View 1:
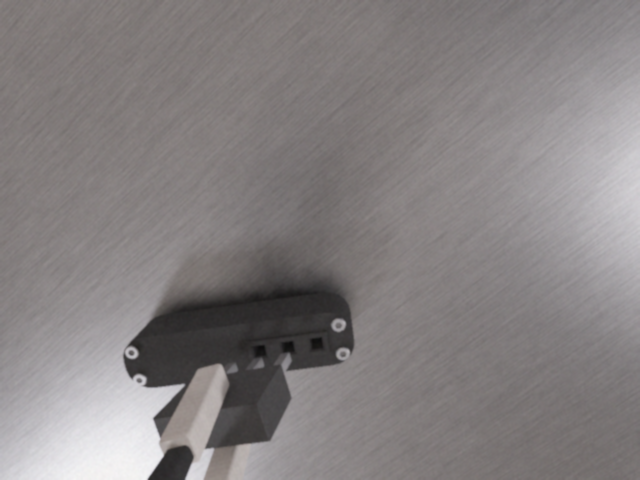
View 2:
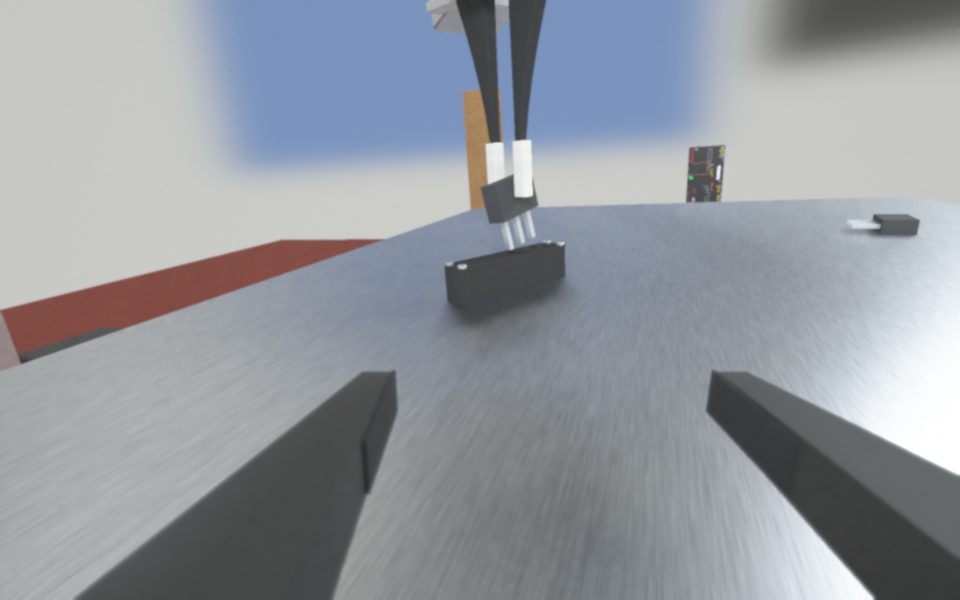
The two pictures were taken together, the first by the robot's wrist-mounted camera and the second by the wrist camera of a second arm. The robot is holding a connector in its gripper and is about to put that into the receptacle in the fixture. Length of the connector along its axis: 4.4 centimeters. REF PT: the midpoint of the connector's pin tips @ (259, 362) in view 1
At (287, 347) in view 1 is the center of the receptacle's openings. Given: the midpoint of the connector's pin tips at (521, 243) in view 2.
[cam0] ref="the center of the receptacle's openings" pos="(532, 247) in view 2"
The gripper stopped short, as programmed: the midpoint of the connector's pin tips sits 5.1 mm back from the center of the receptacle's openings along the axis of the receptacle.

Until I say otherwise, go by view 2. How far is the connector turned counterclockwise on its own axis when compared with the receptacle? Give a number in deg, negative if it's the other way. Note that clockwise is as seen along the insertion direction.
8
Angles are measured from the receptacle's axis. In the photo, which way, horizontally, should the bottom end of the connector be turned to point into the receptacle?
Left
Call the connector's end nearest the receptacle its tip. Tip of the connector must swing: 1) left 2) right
1
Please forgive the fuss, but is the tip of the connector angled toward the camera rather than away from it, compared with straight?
No
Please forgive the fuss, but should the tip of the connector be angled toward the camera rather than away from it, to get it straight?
Yes
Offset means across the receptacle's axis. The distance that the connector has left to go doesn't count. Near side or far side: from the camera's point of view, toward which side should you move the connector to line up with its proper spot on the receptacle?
Far side
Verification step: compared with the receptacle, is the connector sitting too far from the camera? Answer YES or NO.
NO
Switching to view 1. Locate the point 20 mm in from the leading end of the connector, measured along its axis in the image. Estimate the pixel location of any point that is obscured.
(239, 388)
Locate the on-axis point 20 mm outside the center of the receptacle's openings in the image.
(282, 374)
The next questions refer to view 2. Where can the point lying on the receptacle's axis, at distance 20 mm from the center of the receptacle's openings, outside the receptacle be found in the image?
(531, 218)
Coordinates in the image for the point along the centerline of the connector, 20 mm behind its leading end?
(514, 214)
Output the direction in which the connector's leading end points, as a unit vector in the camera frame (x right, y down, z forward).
[0.25, 0.91, 0.34]
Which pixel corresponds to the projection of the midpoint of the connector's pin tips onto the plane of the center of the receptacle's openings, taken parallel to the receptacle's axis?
(521, 250)
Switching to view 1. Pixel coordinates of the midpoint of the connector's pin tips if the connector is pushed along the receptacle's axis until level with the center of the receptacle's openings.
(260, 355)
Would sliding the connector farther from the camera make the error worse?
Yes
